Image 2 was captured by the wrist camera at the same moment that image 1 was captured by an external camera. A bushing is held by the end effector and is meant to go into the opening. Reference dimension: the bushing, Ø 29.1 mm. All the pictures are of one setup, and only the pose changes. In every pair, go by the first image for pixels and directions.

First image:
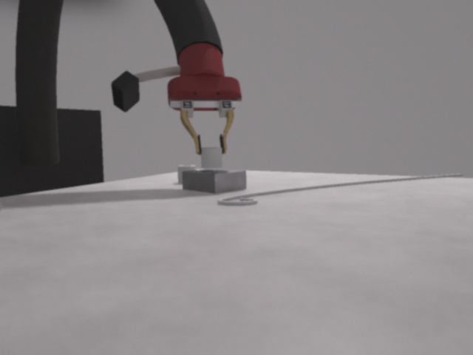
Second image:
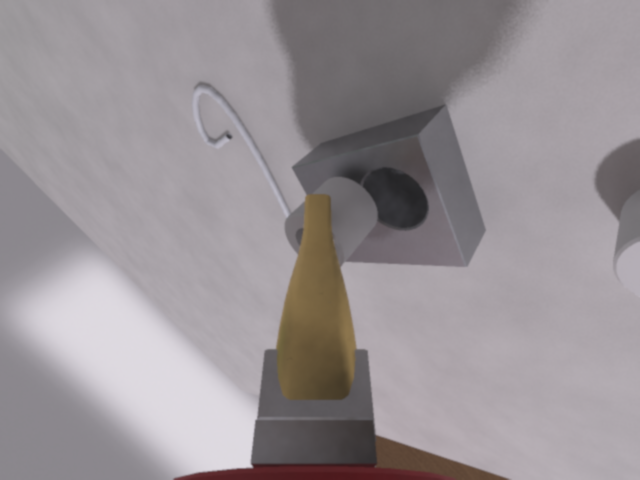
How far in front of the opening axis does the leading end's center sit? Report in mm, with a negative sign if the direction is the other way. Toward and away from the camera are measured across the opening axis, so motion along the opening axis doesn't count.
16
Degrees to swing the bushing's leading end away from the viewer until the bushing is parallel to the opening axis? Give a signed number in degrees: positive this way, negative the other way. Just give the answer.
0

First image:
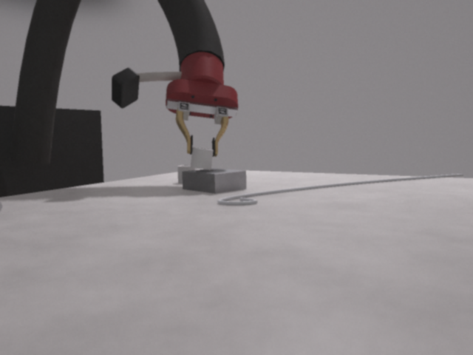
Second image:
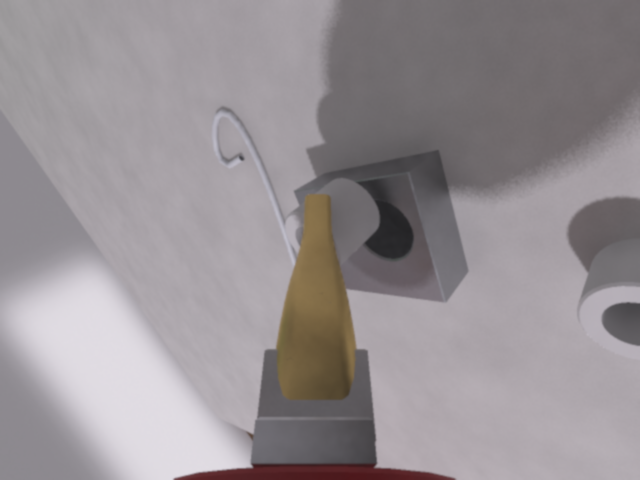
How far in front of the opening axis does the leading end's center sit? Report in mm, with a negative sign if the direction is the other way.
15
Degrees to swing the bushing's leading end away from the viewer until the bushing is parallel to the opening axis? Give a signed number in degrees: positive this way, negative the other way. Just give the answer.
1

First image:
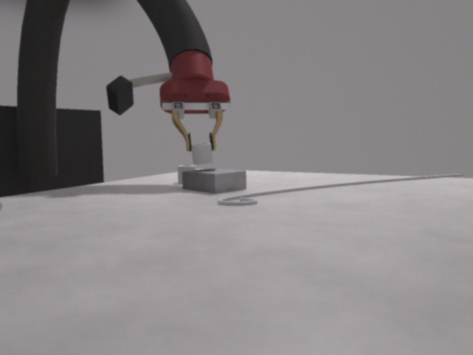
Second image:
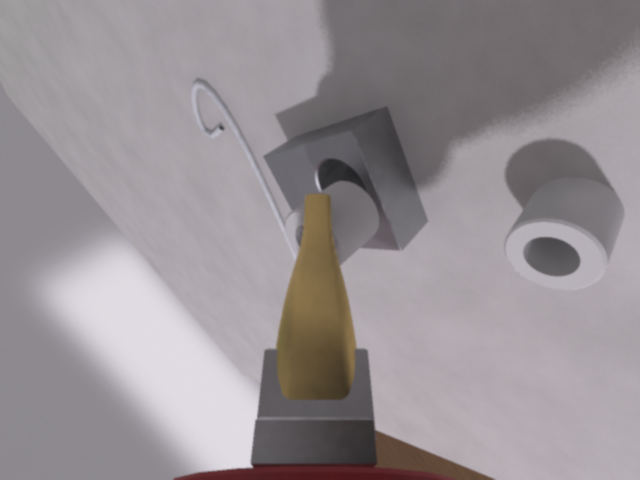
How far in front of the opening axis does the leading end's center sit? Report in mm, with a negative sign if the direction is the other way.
-13
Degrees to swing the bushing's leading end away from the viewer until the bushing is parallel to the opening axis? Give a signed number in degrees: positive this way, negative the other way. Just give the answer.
-1

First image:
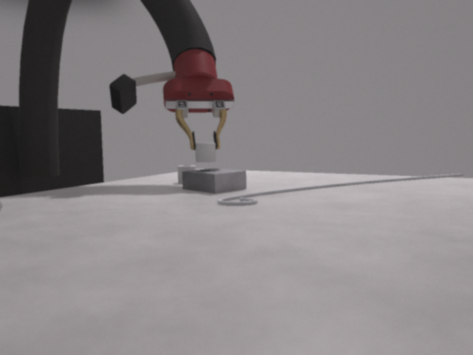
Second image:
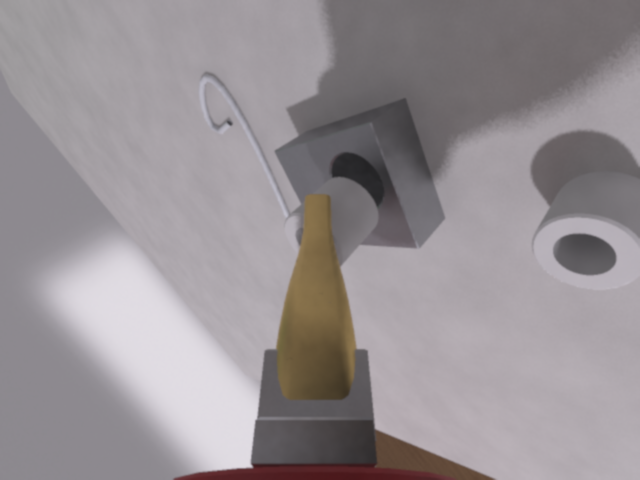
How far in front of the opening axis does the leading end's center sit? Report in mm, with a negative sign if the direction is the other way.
-6
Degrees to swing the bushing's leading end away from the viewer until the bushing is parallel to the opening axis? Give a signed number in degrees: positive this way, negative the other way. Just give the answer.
4

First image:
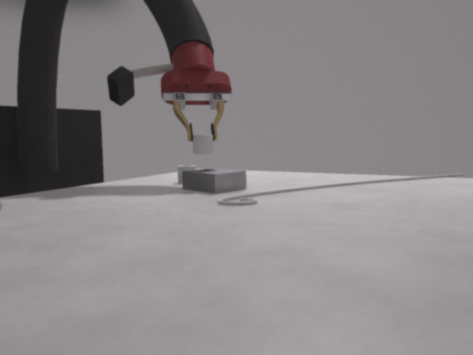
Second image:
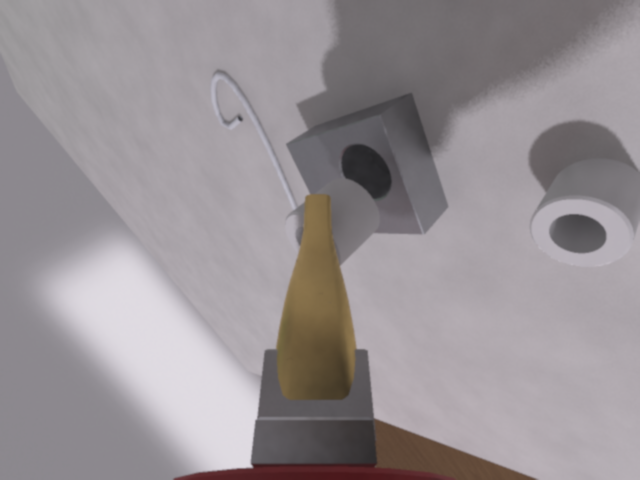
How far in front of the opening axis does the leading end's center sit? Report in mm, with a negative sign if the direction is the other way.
-10
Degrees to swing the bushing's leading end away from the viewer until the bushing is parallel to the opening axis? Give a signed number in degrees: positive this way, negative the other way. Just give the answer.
0
